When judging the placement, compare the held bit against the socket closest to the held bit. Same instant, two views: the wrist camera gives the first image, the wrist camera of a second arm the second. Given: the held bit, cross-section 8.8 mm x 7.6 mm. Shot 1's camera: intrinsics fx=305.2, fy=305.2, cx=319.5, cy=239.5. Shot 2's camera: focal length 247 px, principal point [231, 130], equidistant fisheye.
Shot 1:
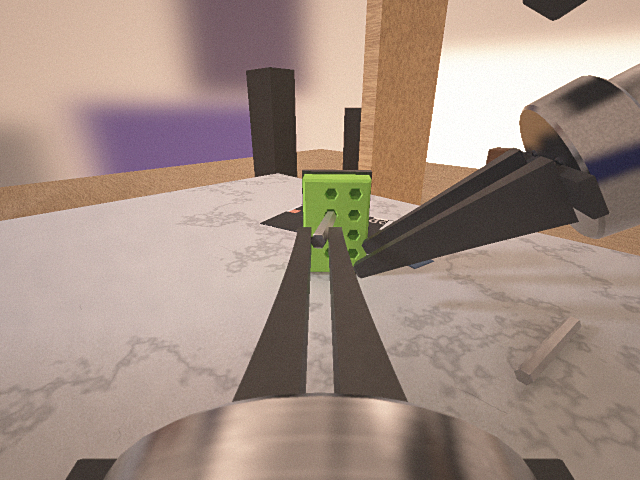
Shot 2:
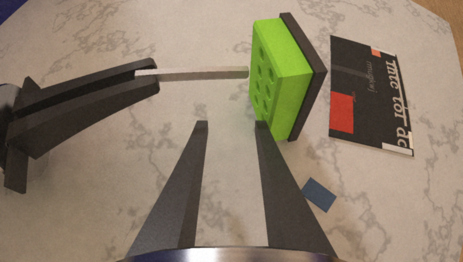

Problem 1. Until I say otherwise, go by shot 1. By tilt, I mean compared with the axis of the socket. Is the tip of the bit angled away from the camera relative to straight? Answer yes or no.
yes
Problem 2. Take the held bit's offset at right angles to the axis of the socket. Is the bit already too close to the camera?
Yes
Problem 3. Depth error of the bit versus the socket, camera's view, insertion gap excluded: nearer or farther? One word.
nearer
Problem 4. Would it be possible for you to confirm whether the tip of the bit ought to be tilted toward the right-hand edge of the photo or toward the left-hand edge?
It ought to be tilted toward the left-hand edge.
